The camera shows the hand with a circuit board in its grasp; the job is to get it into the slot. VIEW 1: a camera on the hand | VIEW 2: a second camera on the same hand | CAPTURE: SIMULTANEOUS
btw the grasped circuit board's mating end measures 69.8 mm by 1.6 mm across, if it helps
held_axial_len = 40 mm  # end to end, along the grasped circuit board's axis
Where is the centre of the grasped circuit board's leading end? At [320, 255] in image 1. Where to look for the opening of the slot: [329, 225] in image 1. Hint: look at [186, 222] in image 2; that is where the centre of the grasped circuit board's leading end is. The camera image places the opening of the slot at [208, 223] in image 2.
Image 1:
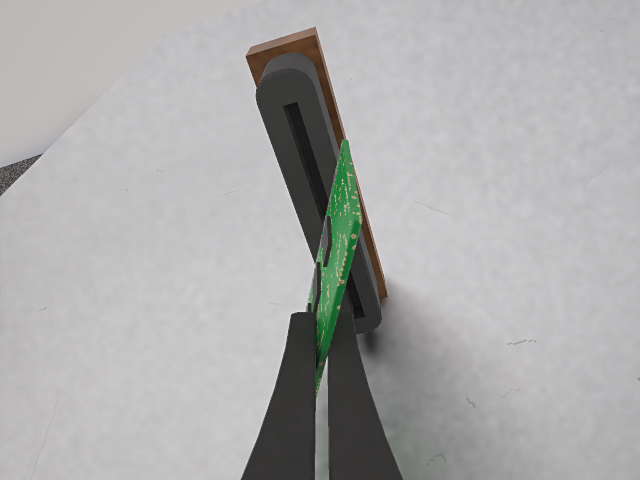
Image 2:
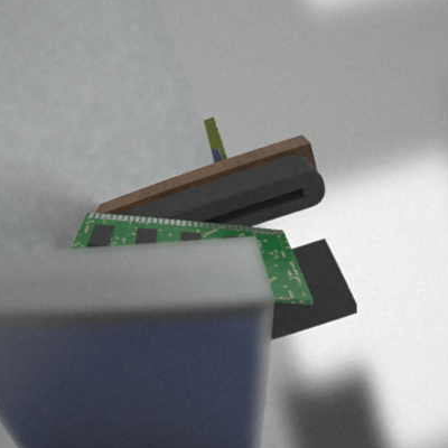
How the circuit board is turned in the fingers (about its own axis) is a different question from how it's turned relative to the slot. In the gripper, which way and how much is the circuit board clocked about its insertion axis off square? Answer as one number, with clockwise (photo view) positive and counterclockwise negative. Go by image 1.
10°

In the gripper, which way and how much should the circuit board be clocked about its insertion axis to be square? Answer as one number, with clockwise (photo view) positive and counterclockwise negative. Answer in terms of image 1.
-10°

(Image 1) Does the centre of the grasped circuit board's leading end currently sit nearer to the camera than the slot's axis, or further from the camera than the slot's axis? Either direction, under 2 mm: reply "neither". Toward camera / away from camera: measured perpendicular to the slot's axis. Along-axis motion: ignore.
further

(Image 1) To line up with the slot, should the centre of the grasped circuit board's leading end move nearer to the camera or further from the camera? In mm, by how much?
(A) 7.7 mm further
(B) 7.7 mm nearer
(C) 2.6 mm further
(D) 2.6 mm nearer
B

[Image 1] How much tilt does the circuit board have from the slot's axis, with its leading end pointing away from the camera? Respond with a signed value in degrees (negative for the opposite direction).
0

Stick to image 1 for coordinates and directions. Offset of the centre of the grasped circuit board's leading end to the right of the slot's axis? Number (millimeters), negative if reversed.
-2.8

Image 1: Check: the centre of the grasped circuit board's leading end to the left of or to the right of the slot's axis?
left

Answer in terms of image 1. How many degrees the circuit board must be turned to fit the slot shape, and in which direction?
26° counterclockwise

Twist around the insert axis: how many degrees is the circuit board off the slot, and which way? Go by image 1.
26°, clockwise
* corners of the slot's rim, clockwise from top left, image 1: [282, 105], [297, 101], [365, 317], [354, 319]
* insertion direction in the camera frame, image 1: [0.00, -0.53, 0.85]
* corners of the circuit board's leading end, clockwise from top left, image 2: [91, 212], [279, 229], [278, 233], [91, 216]
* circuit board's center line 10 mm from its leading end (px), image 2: [186, 236]
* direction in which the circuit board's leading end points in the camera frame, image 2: [-0.01, -0.52, 0.85]
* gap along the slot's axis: 3.4 mm
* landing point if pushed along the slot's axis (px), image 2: [186, 218]
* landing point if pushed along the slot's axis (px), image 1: [320, 248]
